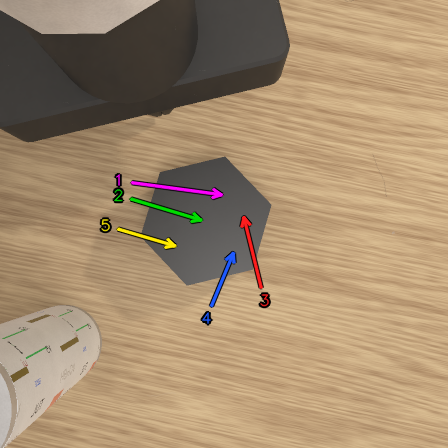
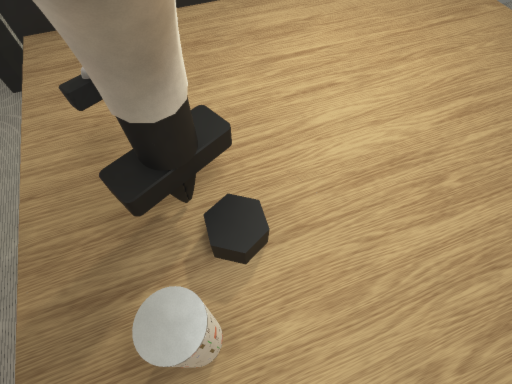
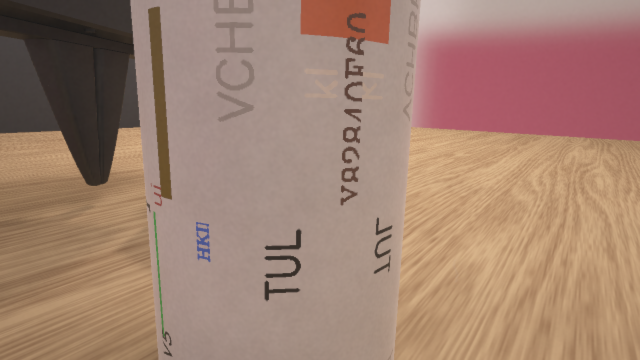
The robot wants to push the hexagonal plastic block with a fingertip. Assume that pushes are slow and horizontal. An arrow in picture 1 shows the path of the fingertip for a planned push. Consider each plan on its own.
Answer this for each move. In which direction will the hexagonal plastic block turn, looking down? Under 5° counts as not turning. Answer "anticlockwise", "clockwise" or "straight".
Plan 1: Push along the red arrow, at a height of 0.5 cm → anticlockwise
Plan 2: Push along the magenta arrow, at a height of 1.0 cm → clockwise
